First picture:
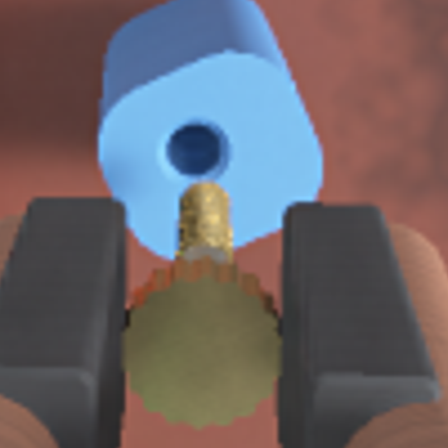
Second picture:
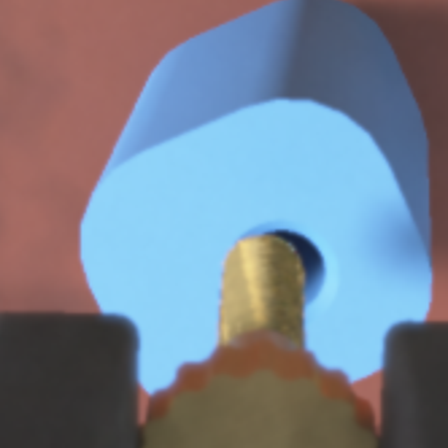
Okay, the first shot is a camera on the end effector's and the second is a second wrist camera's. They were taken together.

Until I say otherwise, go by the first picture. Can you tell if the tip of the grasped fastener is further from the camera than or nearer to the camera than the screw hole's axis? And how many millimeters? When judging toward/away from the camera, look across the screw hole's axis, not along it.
3.3 mm further
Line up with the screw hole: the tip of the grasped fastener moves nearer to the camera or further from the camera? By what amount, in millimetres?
3.3 mm nearer
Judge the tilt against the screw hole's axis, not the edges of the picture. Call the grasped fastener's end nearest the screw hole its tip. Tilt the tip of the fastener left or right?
Left
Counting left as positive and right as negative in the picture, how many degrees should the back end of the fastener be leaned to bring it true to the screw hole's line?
-3°
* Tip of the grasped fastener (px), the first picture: [205, 204]
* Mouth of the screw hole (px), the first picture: [194, 152]
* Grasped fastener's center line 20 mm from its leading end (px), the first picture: [203, 268]
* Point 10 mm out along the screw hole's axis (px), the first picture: [197, 178]
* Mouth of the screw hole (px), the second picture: [281, 275]
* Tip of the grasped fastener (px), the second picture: [262, 272]
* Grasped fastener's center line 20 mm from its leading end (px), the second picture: [260, 367]
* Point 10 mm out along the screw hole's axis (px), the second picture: [274, 317]
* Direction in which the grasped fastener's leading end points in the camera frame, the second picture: [0.02, -0.28, 0.96]
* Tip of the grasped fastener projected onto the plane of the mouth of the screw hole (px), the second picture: [270, 234]
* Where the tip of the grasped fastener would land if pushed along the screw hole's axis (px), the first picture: [201, 178]
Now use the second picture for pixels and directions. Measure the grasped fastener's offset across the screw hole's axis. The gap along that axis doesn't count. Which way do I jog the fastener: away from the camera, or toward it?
away
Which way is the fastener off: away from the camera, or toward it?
toward
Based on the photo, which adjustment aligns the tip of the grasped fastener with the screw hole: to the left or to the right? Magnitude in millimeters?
1.4 mm right
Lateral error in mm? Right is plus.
-1.4 mm
